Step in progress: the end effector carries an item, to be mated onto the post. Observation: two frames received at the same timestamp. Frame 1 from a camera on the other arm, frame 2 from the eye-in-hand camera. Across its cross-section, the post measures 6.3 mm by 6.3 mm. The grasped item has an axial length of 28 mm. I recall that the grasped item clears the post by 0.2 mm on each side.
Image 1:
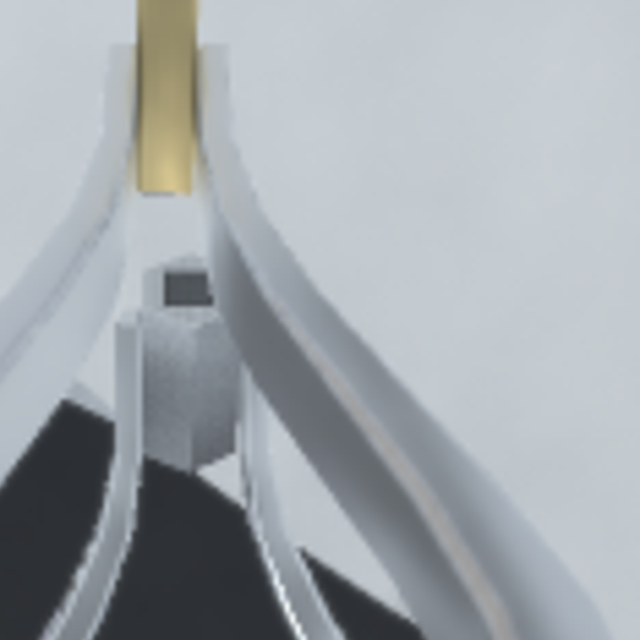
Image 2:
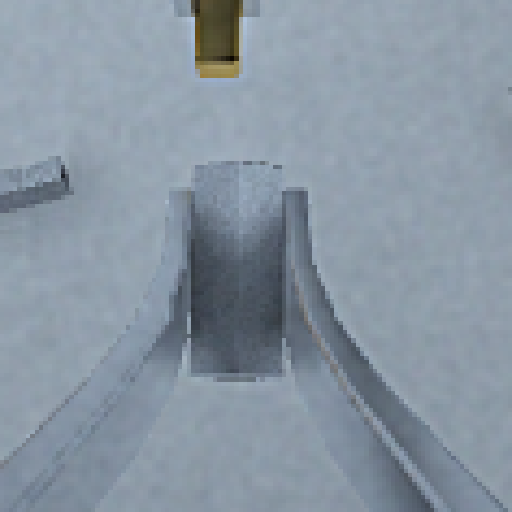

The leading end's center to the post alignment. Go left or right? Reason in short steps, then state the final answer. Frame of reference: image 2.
Leading end at [238, 171], post at [217, 70]
Gap along the axis ≈ 15.3 mm
Pushed straight on, it lands at [239, 71]
Its miss has a component of 21.8 px right
Scale that way ≈ 7.02 px/mm
Offset = 21.8 / 7.02 = 3.1 mm
Answer: Left

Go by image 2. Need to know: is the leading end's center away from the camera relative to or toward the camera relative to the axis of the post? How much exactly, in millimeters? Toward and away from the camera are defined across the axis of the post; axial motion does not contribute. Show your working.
Image 2: leading end at [238, 171], post at [217, 70]
Image 1: leading end at [191, 287], post at [166, 183]
Let g be the gap along the axis, d the offset away from image 2's camera, and s the offset to the right in image 2
s ≈ 3.1 mm
In image 2 it looks 13.8 mm out along the axis: 0.9 g + 0.43 d - 0.01 s = 13.8
In image 1 it looks 12.9 mm out along the axis: 0.84 g - 0.54 d - 0.02 s = 12.9
Solving: g = 15.4 mm, d = -0.1 mm
Answer: Toward, 0.1 mm

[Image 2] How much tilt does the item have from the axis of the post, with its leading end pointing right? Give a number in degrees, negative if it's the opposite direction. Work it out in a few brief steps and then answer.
Leading end at [238, 171]
20 mm back along its center line: [237, 316]
If it were straight, that would be at [236, 315]
The difference has a component of 1.1 px right
At about 7.8 px/mm, that's 1.1 / 7.8 = 0.1 mm
Its rear end leans asin(0.1 / 20) = 0° that way
Answer: 0
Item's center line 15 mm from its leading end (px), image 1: [189, 371]
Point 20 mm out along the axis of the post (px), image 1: [165, 317]
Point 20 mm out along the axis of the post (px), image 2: [214, 203]
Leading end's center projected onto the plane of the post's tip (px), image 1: [193, 183]

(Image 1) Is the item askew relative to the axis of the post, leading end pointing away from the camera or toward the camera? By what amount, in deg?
Toward, 5°

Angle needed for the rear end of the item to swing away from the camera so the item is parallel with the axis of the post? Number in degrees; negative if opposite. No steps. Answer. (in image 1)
-5
